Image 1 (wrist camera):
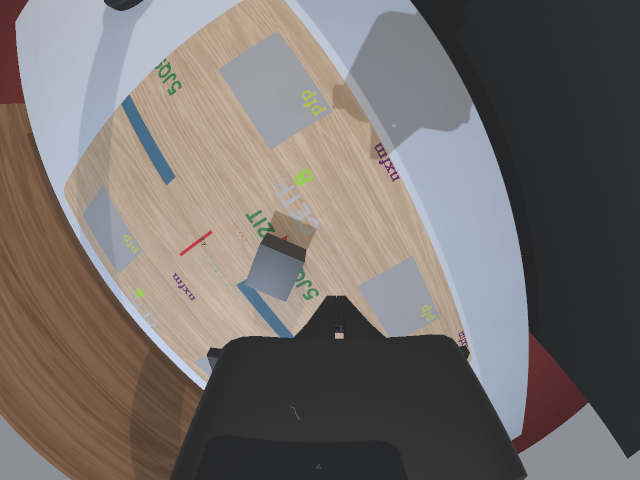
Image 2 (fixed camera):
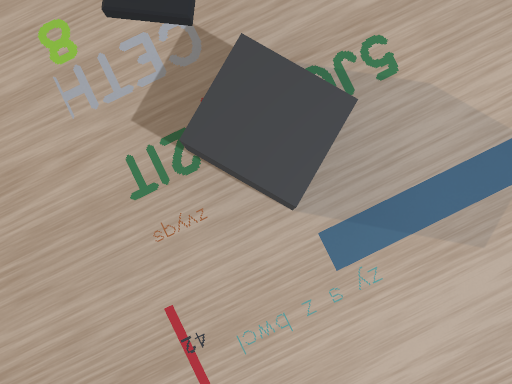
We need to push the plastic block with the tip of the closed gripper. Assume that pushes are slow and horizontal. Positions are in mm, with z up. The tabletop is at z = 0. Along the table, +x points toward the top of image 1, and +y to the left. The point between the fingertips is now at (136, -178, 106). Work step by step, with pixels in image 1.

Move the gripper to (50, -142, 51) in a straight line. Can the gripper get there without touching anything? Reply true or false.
Path of the gripper's tip: (336, 298) to (292, 341)
Height above the table: 106 mm to 51 mm
Nothing is in the way.
Answer: true
